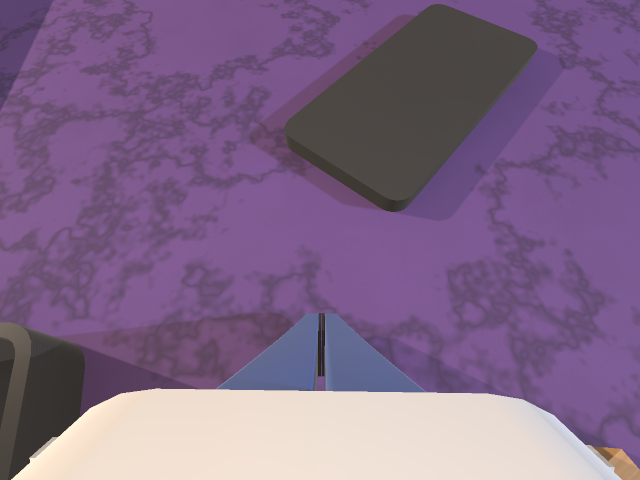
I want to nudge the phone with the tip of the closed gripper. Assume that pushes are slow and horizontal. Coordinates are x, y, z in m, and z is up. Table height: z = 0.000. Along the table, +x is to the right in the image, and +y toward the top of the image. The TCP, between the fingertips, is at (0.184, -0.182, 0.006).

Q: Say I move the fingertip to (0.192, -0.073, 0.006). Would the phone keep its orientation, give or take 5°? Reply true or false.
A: false
